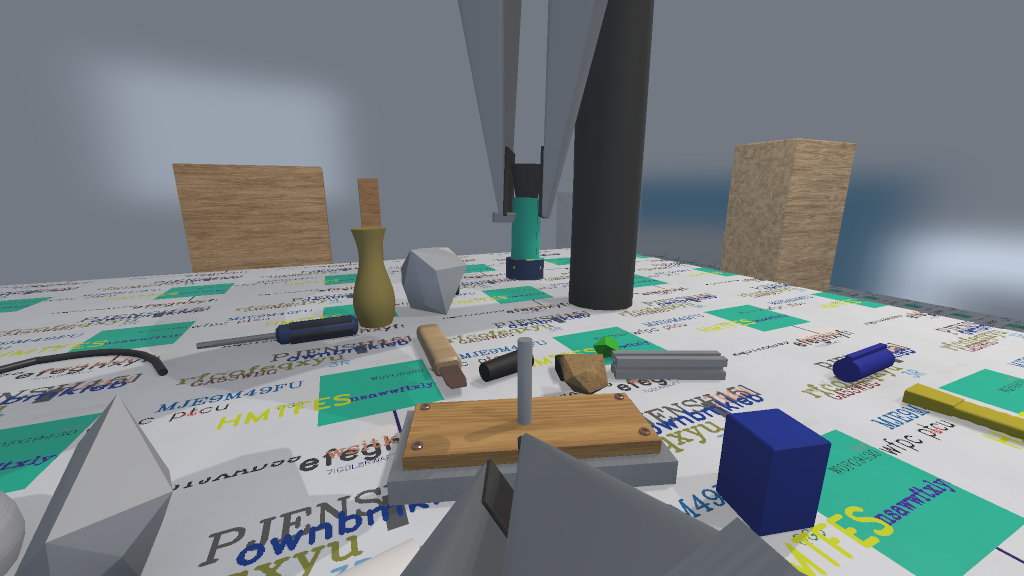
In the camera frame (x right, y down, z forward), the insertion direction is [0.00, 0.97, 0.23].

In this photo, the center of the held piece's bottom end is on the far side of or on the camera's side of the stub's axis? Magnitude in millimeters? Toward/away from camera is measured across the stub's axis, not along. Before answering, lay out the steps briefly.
Bottom at (524, 277), stub at (525, 339)
Gap along the axis ≈ 27.9 mm
Pushed straight on, it lands at (524, 337)
Its miss has a component of 1.9 px away from the camera
Scale that way ≈ 0.79 px/mm
Offset = 1.9 / 0.79 = 2.4 mm
=> Far side, 2.4 mm
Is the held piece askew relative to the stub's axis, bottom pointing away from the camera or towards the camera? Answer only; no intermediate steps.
Towards
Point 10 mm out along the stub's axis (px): (525, 318)
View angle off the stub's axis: 69°
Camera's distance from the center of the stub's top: 18.1 cm
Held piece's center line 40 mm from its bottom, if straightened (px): (525, 183)
